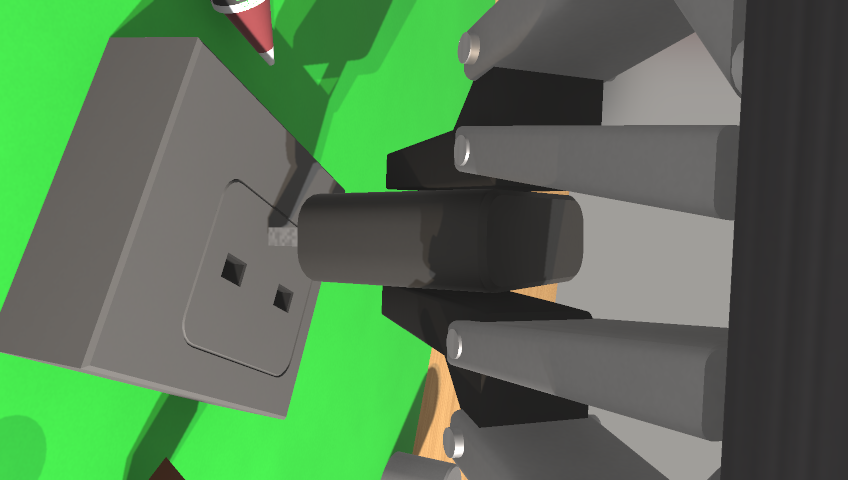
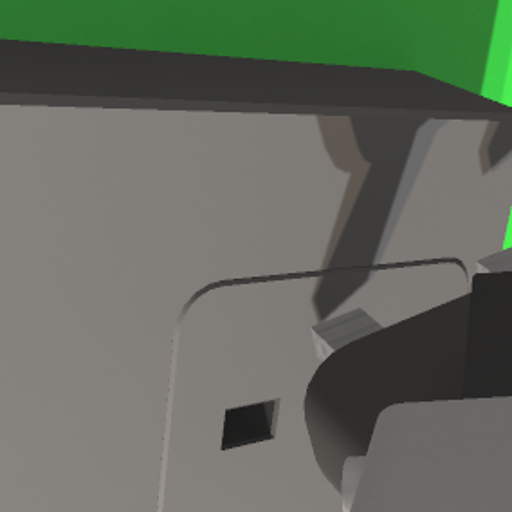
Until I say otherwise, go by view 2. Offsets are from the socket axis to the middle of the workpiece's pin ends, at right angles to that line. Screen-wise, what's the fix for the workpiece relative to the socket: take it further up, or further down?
Take it further down on the screen.

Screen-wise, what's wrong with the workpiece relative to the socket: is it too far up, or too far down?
It's too far up on the screen.

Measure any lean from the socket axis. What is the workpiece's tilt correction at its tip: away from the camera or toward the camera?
The tip needs 13° toward the camera.

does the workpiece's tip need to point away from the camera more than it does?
no

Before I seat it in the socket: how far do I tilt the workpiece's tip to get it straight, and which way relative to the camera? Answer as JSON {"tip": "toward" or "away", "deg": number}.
{"tip": "toward", "deg": 13}

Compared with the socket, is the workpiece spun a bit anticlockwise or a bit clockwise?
anticlockwise

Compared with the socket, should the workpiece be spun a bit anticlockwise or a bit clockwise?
clockwise

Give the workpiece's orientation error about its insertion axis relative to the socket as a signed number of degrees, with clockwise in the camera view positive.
-22°

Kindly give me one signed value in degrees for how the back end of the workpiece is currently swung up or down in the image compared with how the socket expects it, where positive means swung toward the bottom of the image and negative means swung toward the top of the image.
+8°
